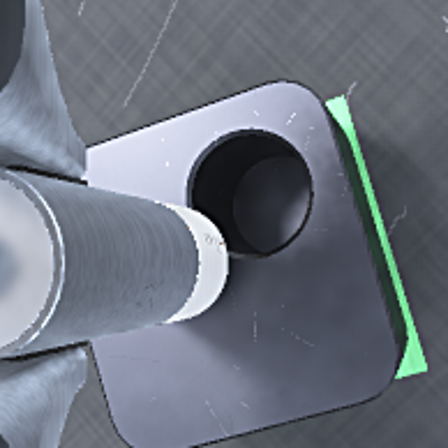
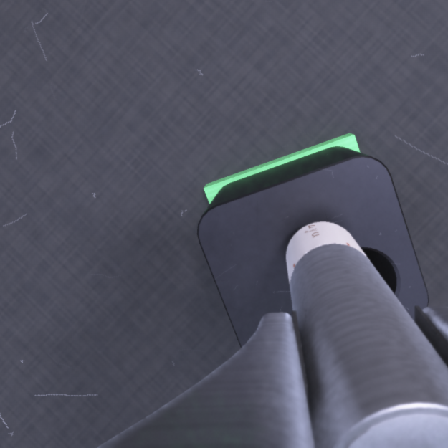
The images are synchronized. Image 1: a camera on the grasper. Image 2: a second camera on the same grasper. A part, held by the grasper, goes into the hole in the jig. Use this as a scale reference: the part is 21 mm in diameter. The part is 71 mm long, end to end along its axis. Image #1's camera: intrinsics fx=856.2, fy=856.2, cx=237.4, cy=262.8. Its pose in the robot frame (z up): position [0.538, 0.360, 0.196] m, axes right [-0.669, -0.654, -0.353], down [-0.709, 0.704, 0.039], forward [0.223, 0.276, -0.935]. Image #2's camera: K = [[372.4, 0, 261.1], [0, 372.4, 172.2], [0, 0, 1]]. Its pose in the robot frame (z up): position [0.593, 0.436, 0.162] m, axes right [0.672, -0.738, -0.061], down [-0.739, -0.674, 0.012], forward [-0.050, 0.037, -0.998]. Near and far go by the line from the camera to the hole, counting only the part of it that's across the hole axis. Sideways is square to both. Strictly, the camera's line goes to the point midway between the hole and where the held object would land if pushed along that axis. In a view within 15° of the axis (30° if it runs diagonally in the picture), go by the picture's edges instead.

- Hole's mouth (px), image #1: [248, 194]
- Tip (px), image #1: [173, 263]
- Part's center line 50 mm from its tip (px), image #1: [53, 263]
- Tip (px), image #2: [321, 256]
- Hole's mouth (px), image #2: [361, 284]
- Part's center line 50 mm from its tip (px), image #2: [367, 370]
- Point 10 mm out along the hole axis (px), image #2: [369, 300]
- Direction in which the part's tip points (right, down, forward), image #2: [0.02, -0.14, 0.99]
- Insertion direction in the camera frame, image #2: [0.02, -0.14, 0.99]
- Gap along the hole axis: 7.1 mm
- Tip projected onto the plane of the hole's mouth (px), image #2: [318, 248]
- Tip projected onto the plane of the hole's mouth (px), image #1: [184, 263]
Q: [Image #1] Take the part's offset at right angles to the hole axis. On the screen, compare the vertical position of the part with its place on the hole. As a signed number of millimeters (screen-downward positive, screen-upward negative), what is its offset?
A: +13.0 mm
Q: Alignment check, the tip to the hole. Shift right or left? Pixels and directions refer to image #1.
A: Right
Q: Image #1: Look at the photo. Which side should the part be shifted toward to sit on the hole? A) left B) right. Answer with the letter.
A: B
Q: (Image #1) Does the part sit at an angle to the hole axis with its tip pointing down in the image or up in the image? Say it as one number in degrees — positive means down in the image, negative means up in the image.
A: 0
